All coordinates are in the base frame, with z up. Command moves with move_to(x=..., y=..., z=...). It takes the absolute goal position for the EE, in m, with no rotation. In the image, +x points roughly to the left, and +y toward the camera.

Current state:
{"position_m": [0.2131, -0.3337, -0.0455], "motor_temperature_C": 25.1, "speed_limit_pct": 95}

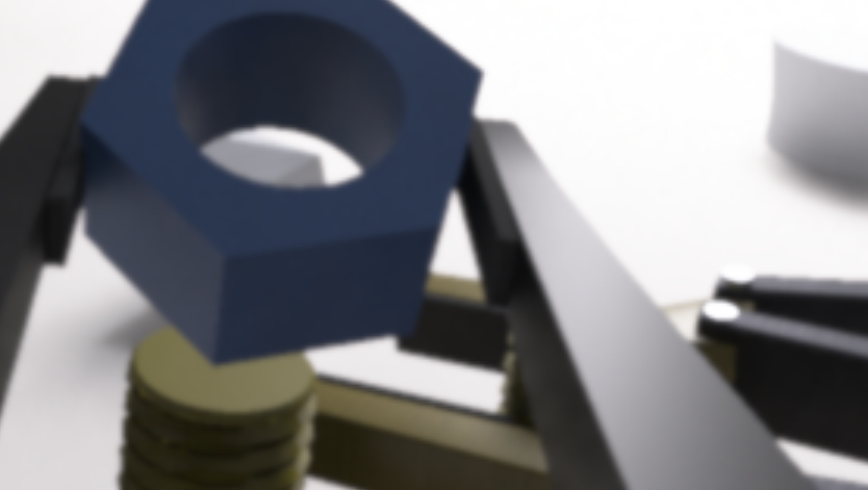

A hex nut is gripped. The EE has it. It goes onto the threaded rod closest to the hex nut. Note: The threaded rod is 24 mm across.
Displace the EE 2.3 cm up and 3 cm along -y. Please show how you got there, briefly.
Now at [0.2131, -0.3337, -0.0455]
Move by [0.0000, -0.0300, 0.0230]
x: 0.2131 + 0.0000 = 0.2131
y: -0.3337 - 0.0300 = -0.3637
z: -0.0455 + 0.0230 = -0.0225
So: move_to(x=0.2131, y=-0.3637, z=-0.0225)
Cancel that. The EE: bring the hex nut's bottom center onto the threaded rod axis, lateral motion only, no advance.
move_to(x=0.2171, y=-0.3359, z=-0.0455)
